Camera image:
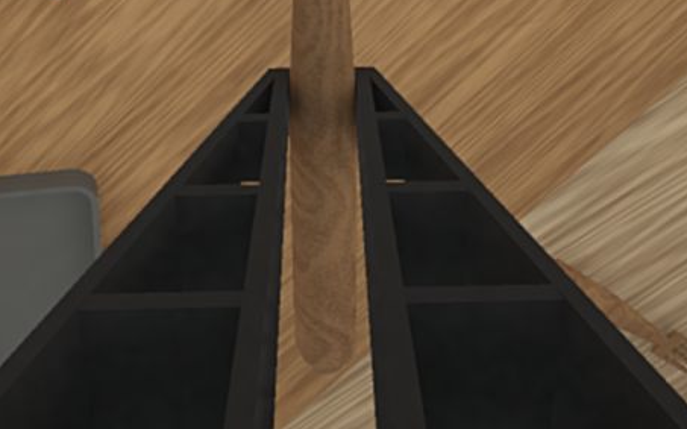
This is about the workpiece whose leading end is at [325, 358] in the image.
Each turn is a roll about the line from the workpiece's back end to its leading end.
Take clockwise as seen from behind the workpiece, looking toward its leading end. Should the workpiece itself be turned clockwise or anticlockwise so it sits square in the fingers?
Clockwise
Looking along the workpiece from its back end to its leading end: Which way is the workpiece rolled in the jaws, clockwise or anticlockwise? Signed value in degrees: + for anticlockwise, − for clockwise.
17
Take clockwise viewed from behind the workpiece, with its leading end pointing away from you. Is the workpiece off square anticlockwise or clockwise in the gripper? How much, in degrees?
Anticlockwise, 17°
